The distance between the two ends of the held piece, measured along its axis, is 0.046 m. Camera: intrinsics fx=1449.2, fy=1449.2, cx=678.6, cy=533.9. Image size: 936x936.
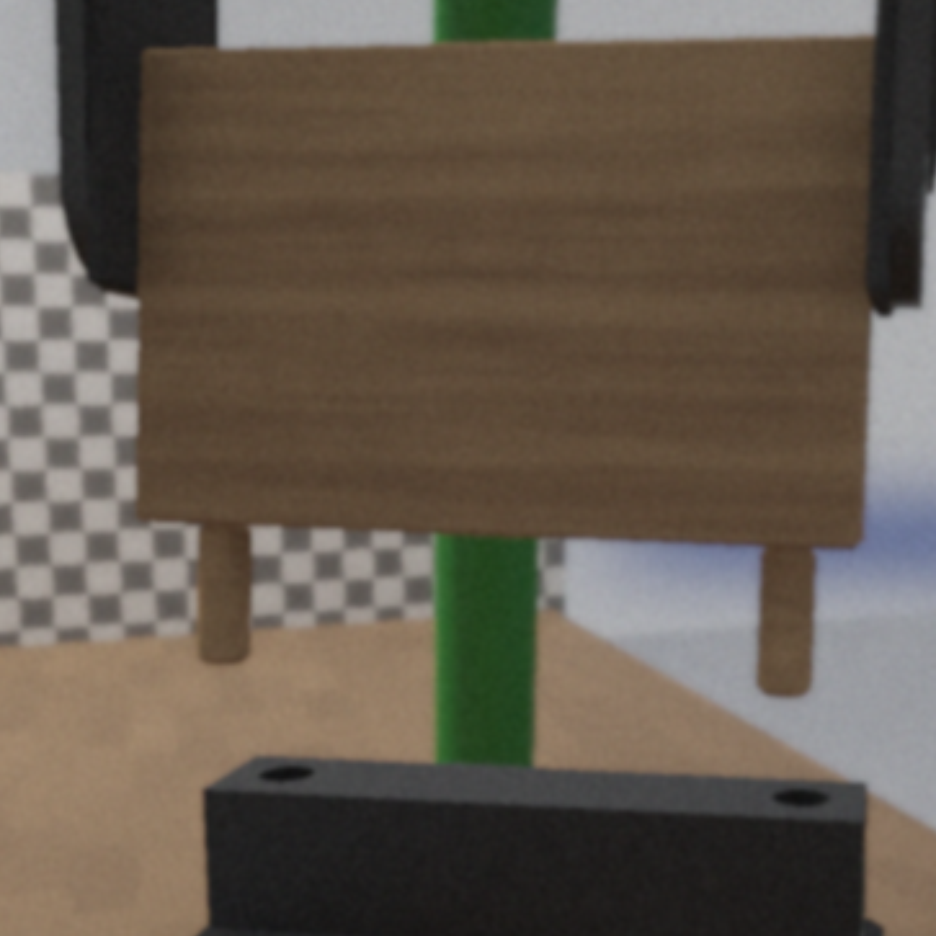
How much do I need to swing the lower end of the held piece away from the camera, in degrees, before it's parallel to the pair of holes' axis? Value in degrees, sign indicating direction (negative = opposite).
5
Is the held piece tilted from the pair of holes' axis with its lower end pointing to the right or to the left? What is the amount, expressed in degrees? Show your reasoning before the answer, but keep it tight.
Lower end at [493, 678]
30 mm back along its center line: [504, 272]
If it were straight, that would be at [485, 268]
The difference has a component of 18.1 px to the right
At about 13.88 px/mm, that's 18.1 / 13.88 = 1.3 mm
Its upper end leans asin(1.3 / 30) = 2° that way, so its lower end points to the left
Answer: left, 2°
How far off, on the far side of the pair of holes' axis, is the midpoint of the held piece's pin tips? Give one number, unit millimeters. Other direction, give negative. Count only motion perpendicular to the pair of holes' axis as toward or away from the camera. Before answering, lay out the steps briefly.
Lower end at [493, 678], pair of holes at [536, 785]
Gap along the axis ≈ 11.1 mm
Pushed straight in, it lands at [496, 823]
Its miss has a component of 36.1 px nearer to the camera
Scale that way ≈ 3.93 px/mm
Offset = 36.1 / 3.93 = 9.2 mm
Answer: -9.2
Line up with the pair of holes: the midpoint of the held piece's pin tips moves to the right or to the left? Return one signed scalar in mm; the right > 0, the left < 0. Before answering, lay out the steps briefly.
Lower end at [493, 678], pair of holes at [536, 785]
Gap along the axis ≈ 11.1 mm
Pushed straight in, it lands at [496, 823]
Its miss has a component of 40.9 px to the left
Scale that way ≈ 12.81 px/mm
Offset = 40.9 / 12.81 = 3.2 mm
Answer: 3.2
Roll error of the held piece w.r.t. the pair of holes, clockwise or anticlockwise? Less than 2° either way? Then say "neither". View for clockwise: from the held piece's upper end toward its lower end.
neither
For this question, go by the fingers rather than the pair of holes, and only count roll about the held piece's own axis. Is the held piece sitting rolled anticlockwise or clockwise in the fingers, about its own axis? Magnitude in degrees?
0°
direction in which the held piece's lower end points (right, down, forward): [-0.03, 1.00, 0.04]
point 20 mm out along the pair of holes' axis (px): [533, 543]
